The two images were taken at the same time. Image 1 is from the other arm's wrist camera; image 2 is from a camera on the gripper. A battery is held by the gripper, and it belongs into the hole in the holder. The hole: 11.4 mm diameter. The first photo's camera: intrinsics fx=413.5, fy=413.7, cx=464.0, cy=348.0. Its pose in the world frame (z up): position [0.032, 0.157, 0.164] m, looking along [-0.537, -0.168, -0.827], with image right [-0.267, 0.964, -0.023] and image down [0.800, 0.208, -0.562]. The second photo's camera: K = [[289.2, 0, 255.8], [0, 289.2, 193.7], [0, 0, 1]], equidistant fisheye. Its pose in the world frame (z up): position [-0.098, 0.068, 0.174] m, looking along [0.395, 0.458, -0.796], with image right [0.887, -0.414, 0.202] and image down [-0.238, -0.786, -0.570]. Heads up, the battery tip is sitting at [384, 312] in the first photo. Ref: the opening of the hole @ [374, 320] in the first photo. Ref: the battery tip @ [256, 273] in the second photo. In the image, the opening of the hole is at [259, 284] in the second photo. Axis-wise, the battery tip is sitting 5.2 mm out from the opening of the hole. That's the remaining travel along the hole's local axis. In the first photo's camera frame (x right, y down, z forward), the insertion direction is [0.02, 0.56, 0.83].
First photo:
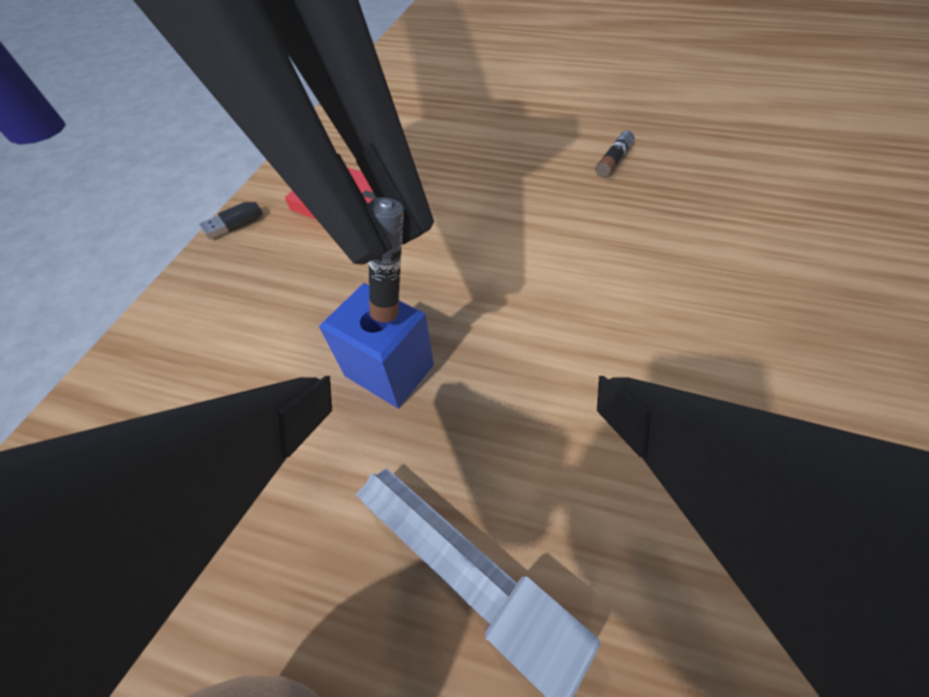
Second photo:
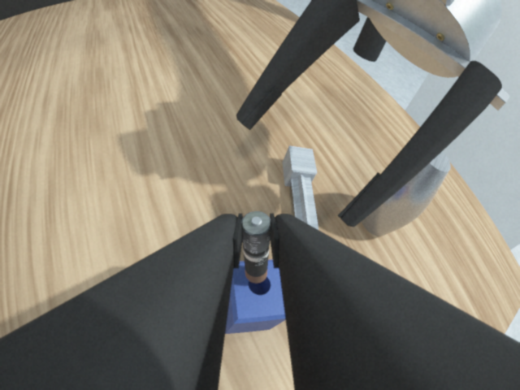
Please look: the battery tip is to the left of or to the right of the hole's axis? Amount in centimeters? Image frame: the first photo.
0.4 cm right

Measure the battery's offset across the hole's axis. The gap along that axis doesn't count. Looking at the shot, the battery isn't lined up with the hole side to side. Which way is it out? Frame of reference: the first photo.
Right

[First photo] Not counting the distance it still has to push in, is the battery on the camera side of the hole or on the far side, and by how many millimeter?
On the camera side, 2 mm.

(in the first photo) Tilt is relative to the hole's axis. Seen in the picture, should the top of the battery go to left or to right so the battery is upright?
left

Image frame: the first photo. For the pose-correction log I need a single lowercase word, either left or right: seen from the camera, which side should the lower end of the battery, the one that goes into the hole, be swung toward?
right

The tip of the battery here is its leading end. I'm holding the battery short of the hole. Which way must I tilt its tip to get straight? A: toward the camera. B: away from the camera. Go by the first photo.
B

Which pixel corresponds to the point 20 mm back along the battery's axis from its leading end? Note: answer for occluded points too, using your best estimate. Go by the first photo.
[384, 270]

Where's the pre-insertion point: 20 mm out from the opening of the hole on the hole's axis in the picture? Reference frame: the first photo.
[362, 284]

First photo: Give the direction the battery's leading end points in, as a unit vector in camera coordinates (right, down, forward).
[-0.16, 0.64, 0.75]

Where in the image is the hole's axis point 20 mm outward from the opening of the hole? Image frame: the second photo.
[269, 270]

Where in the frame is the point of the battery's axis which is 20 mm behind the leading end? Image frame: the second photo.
[256, 254]

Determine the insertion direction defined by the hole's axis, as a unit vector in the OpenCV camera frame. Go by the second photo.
[-0.20, 0.57, 0.80]

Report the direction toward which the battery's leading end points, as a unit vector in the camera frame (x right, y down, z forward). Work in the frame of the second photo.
[0.00, 0.63, 0.77]

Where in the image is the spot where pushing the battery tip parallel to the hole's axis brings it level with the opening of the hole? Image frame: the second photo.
[254, 276]

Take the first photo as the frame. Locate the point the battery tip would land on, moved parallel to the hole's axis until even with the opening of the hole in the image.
[386, 321]

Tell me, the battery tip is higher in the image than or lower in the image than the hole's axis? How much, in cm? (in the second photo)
0.4 cm higher

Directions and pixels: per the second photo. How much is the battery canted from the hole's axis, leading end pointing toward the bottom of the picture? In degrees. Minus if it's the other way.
4

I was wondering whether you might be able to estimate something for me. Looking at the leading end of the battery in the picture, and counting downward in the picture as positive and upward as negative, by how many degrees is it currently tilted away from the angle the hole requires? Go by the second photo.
+4°
